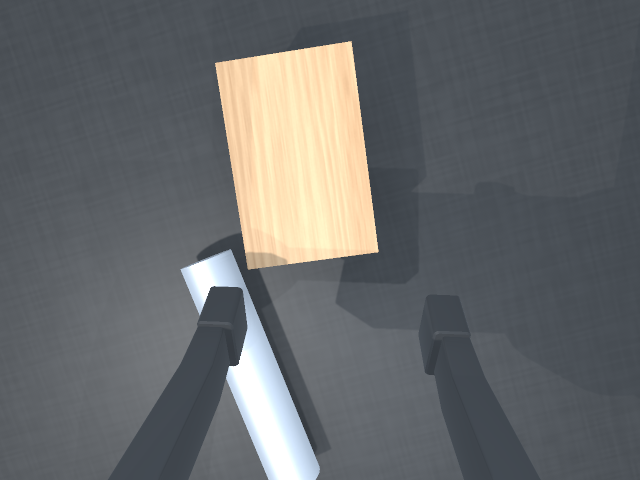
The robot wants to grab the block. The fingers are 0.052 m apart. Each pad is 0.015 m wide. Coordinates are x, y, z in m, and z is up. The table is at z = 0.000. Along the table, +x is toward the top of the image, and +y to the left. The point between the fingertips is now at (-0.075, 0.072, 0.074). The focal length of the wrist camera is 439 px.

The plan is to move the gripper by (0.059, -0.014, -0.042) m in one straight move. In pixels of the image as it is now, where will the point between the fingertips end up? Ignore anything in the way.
(372, 129)

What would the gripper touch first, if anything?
The block

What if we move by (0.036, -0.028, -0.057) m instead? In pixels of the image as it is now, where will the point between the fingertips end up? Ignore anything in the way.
(402, 190)

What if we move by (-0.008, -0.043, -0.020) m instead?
(459, 321)
